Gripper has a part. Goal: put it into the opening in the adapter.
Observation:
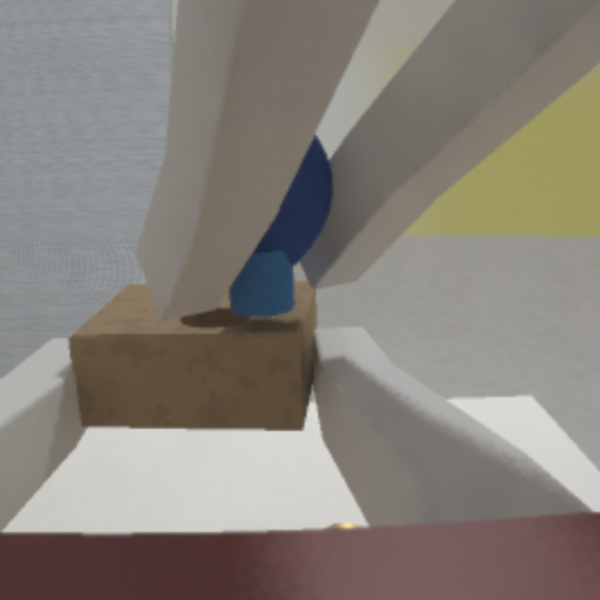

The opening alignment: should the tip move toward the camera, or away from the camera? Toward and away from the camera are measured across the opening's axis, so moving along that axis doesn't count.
away
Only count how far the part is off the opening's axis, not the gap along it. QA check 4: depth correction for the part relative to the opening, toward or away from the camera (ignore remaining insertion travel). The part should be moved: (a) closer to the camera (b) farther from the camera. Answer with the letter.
b
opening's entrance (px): (215, 317)
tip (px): (262, 308)
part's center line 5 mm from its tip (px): (261, 277)
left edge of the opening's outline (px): (179, 319)
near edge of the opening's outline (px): (214, 327)
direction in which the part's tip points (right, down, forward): [0.07, 0.95, 0.30]
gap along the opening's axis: 2 mm
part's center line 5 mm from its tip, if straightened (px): (261, 277)
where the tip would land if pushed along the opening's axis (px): (263, 322)
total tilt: 0°
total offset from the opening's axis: 9 mm
